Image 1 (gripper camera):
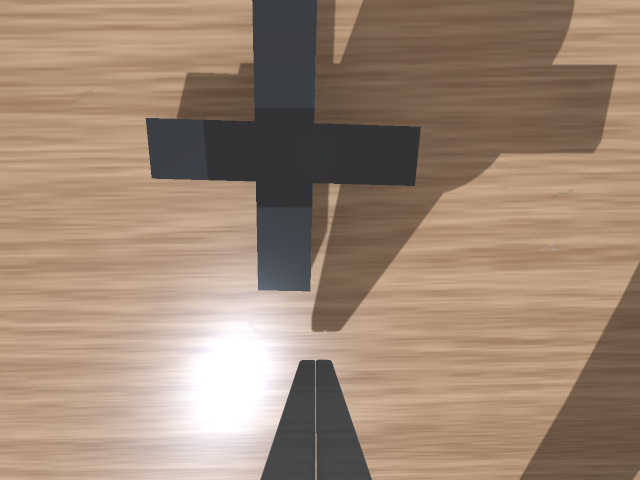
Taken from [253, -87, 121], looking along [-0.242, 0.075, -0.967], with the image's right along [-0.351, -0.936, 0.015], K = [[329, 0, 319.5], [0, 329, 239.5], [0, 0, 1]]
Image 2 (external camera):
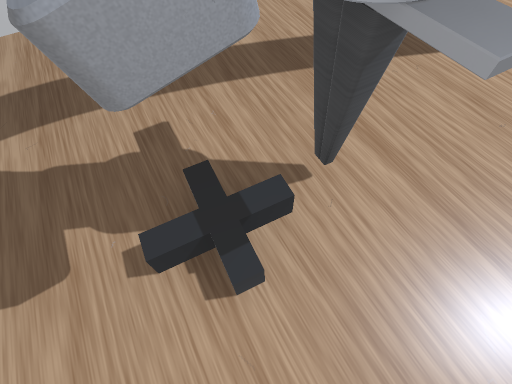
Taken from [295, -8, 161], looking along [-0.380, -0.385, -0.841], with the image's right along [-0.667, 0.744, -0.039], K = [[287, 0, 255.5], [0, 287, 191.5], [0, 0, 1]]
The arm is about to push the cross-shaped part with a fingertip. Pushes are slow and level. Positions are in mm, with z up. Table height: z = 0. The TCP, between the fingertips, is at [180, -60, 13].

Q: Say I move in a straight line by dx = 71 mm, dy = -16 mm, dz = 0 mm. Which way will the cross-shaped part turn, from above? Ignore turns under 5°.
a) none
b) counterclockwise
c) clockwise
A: a
